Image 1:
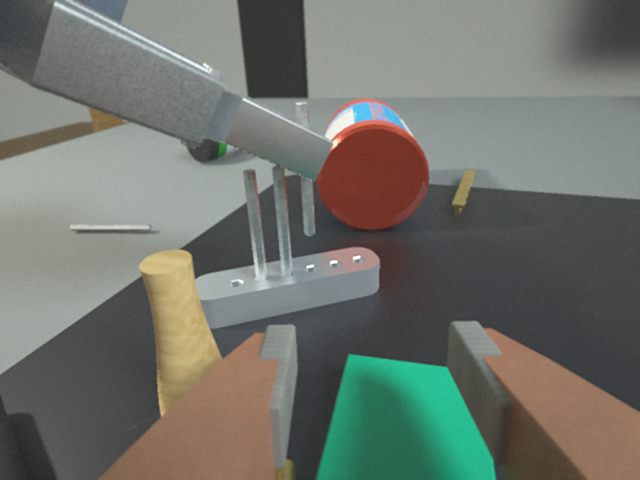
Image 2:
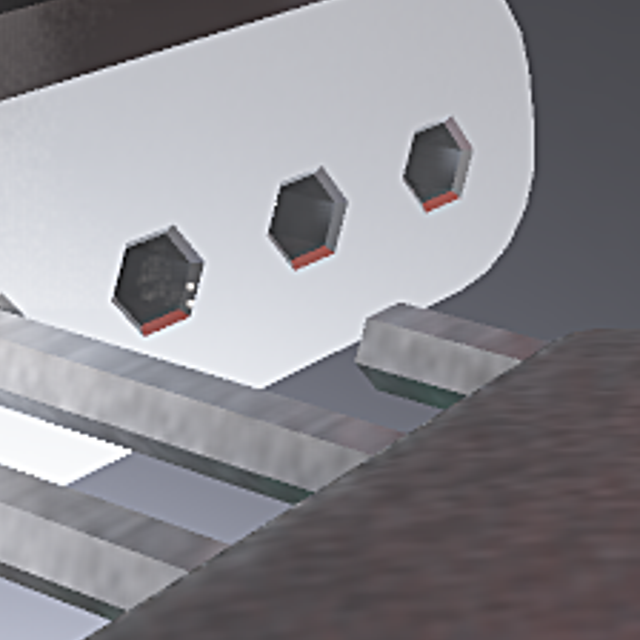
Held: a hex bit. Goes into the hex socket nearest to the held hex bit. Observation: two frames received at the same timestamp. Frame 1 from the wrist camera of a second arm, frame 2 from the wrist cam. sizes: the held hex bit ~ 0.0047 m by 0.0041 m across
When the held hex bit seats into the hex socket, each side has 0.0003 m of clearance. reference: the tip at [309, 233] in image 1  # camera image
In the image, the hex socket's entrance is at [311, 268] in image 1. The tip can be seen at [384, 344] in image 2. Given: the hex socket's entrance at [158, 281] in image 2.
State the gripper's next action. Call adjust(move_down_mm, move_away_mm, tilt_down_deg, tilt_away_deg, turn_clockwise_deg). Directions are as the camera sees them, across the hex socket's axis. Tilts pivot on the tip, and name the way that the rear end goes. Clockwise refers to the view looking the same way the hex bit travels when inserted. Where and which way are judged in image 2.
adjust(0.0, 0.0, 0, 0, 0)
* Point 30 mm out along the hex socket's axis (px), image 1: [308, 204]
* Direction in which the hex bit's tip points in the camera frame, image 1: [0.04, 0.90, 0.44]
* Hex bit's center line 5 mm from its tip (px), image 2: [457, 365]
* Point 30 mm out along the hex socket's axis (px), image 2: [582, 399]
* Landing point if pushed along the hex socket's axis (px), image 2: [158, 281]
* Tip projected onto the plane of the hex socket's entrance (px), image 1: [311, 268]
